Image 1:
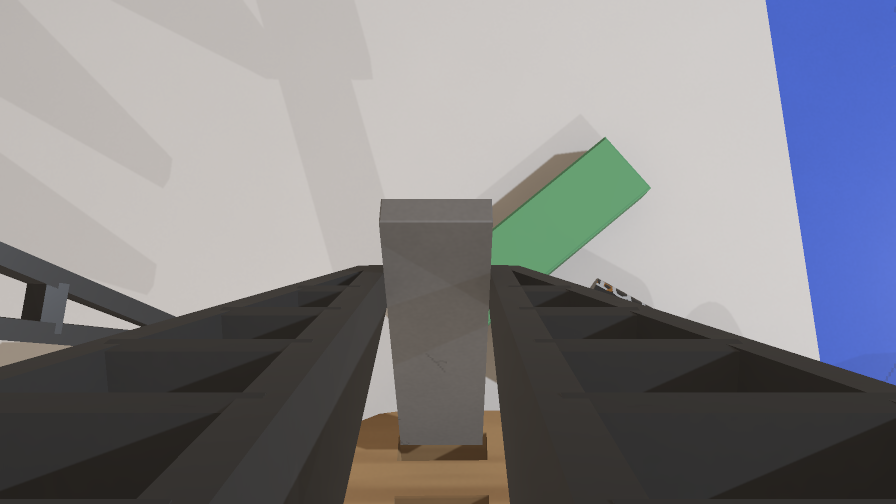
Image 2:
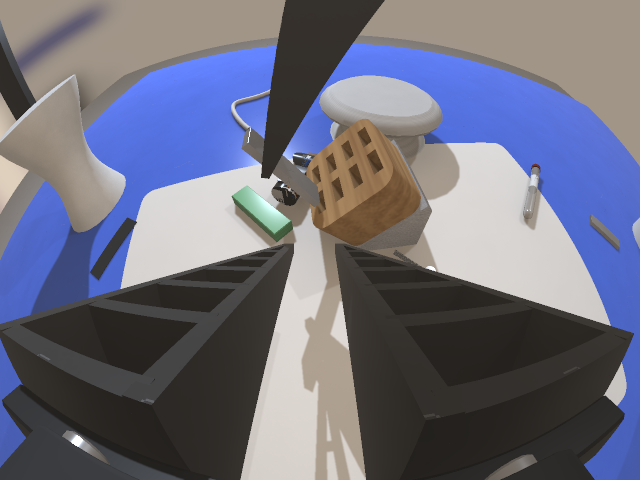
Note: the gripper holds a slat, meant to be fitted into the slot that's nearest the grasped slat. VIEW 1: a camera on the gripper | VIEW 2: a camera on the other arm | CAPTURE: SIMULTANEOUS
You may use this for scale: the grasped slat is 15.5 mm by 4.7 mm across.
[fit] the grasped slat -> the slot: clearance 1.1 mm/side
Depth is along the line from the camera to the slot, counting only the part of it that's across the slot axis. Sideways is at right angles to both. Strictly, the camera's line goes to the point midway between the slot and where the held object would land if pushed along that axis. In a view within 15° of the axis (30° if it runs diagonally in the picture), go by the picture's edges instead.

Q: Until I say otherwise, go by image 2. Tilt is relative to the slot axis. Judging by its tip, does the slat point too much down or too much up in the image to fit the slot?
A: down
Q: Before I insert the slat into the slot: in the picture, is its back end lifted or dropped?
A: Lifted
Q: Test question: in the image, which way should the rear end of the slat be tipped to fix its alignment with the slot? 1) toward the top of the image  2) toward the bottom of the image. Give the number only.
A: 2
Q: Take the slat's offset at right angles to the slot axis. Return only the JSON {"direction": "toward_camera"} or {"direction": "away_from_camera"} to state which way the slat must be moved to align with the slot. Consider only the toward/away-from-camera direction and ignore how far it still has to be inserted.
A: {"direction": "away_from_camera"}
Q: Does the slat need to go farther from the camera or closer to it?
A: Farther from the camera, by 1 mm.
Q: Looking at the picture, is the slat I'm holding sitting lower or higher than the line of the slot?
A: higher
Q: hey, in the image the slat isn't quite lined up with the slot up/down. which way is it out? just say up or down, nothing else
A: up
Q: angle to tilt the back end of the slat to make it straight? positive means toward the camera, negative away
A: -4.5°
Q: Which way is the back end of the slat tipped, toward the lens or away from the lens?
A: Toward the lens
